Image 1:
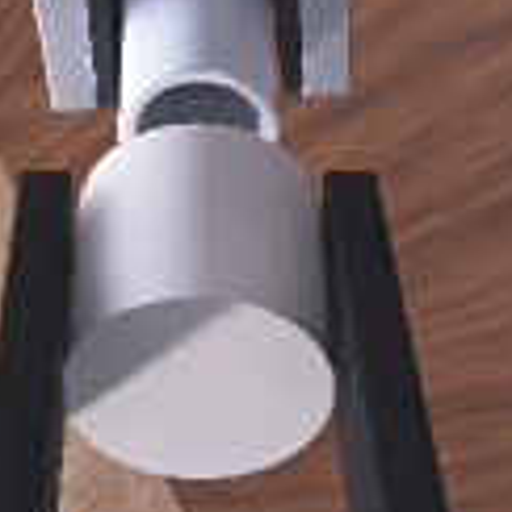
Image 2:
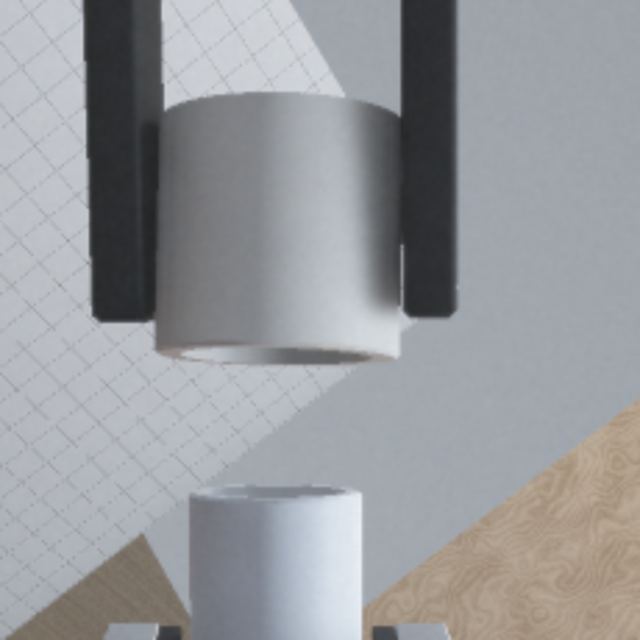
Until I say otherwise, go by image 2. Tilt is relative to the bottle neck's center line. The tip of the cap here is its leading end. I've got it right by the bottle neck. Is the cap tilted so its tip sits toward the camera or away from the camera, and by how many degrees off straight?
Tip toward the camera, 5°
